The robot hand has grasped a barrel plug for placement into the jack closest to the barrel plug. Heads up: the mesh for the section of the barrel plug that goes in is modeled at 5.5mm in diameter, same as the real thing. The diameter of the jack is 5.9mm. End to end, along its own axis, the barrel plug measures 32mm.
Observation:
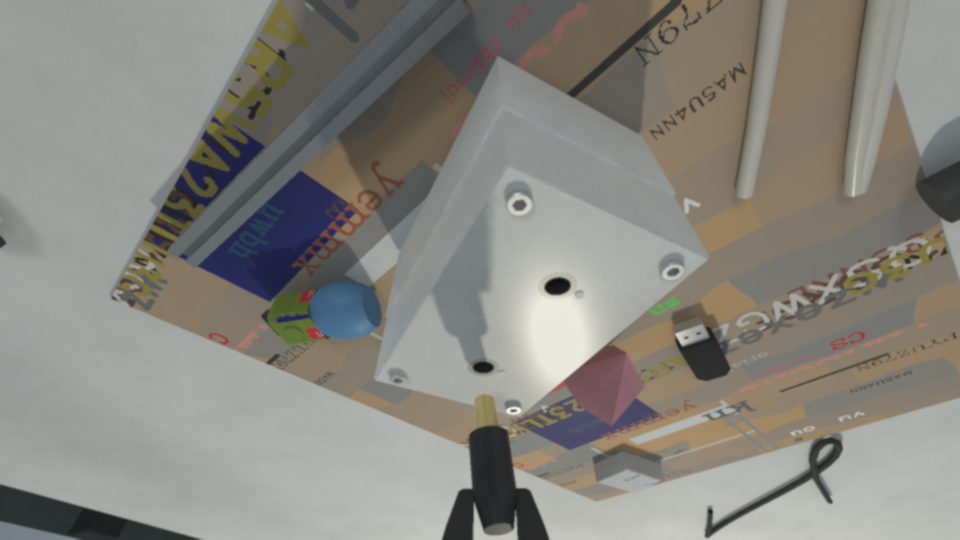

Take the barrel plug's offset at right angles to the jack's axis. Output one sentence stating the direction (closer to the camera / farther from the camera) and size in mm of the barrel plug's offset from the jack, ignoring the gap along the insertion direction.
The barrel plug is 5.5 mm farther from the camera.
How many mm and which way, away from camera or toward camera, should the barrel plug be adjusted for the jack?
5.5 mm toward the camera.
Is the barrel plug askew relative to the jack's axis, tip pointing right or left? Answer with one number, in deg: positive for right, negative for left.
-5
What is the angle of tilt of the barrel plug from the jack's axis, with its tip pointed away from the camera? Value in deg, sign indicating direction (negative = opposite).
4
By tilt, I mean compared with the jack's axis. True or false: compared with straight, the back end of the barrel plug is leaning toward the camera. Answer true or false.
true
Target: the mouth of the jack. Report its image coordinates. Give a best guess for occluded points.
[483, 367]
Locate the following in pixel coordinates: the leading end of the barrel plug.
[484, 397]
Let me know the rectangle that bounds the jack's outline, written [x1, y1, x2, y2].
[472, 361, 494, 373]
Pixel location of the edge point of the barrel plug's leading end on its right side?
[491, 397]
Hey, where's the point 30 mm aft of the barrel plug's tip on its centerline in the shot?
[497, 519]
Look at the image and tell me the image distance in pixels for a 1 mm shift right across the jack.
3.7
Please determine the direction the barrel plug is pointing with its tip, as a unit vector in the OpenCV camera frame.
[-0.09, -0.64, 0.77]
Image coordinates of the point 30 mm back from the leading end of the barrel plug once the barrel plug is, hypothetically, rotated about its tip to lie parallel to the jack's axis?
[484, 523]
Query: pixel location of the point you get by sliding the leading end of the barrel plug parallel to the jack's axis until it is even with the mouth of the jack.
[484, 378]
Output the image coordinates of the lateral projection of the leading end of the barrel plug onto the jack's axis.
[483, 387]
